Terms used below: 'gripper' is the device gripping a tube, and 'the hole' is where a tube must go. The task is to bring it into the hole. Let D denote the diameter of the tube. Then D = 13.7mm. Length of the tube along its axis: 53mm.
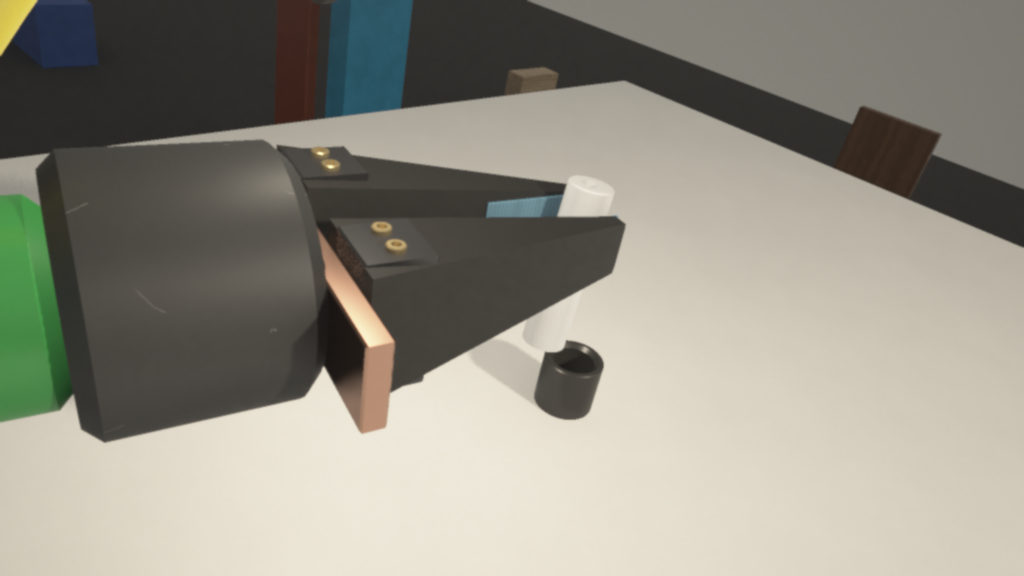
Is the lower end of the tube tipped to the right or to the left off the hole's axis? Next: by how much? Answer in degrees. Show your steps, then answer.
Lower end at [543, 339]
50 mm back along its center line: [589, 194]
If it were straight, that would be at [580, 196]
The difference has a component of 7.6 px to the right
At about 3.53 px/mm, that's 7.6 / 3.53 = 2.2 mm
Its top leans asin(2.2 / 50) = 3° that way, so its lower end points to the left
So: Left, 3°

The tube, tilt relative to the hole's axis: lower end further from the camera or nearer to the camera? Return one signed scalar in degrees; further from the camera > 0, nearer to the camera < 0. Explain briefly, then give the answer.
If it were straight, the tube would be seen about 56° from end-on
It's seen about 61° from end-on
Its top leans 61 - 56 = 5° further from the camera, so its lower end points nearer to the camera
So: -5

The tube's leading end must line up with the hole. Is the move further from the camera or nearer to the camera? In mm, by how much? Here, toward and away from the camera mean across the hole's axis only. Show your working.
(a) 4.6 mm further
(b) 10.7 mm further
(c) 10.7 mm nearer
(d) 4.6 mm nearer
Lower end at [543, 339], hole at [574, 357]
Gap along the axis ≈ 10.9 mm
Pushed straight in, it lands at [536, 366]
Its miss has a component of 19.0 px nearer to the camera
Scale that way ≈ 1.77 px/mm
Offset = 19.0 / 1.77 = 10.7 mm
So: b

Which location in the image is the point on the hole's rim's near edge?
[571, 369]

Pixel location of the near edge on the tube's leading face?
[540, 350]

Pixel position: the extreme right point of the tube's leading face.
[564, 346]

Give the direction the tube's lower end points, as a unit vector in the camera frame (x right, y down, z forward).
[-0.24, 0.86, 0.44]
